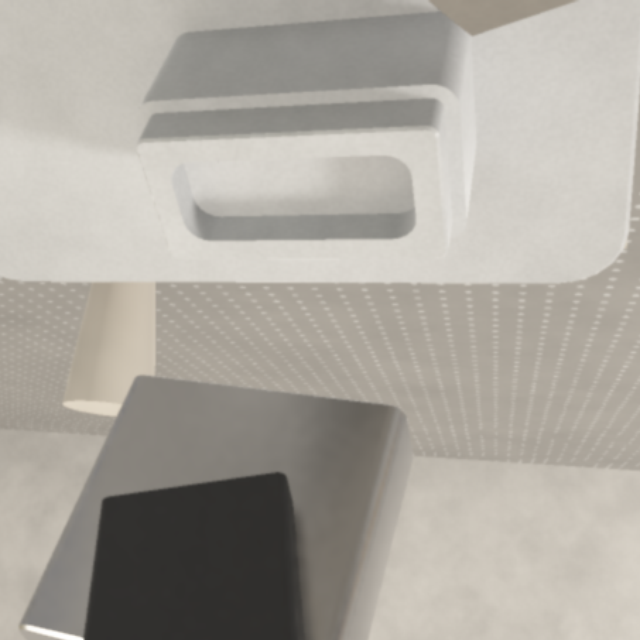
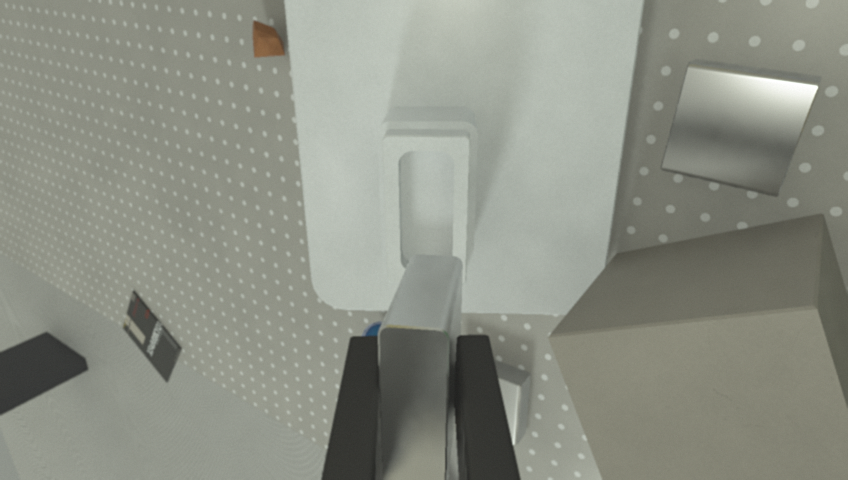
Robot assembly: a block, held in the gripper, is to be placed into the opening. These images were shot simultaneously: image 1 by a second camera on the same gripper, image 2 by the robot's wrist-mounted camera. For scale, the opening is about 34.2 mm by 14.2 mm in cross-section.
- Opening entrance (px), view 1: (291, 200)
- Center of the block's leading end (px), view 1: (270, 416)
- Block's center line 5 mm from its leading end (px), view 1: (256, 455)
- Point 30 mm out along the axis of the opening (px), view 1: (242, 354)
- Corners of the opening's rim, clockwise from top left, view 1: (165, 163), (409, 154), (418, 238), (189, 241)
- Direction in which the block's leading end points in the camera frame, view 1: [0.31, -0.76, 0.57]
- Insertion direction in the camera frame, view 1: [0.24, -0.71, 0.67]
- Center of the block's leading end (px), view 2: (435, 325)
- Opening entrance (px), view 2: (426, 214)
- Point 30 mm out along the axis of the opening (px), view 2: (420, 266)
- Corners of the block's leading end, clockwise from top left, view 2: (409, 253), (463, 256), (459, 393), (409, 389)
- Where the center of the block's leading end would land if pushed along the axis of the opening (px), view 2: (440, 238)
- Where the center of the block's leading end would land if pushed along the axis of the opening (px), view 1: (336, 178)
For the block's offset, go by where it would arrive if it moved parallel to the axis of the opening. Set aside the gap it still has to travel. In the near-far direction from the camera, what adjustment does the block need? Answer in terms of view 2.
Move it nearer the camera.
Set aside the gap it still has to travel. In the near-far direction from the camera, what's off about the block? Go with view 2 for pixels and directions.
It's too far from the camera.
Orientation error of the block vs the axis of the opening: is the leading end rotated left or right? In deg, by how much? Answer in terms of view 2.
5° right
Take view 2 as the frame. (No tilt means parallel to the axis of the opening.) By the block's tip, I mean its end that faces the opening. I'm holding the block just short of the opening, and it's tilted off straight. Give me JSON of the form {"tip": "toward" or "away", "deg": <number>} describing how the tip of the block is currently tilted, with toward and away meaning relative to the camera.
{"tip": "away", "deg": 5}
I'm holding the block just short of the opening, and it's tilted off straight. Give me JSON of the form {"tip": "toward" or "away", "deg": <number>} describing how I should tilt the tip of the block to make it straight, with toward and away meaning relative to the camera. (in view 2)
{"tip": "toward", "deg": 5}
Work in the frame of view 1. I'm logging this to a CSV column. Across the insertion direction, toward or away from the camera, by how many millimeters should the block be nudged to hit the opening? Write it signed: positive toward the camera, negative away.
-6.0
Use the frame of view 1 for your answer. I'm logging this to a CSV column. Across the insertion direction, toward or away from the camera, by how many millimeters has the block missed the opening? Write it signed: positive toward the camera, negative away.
6.0
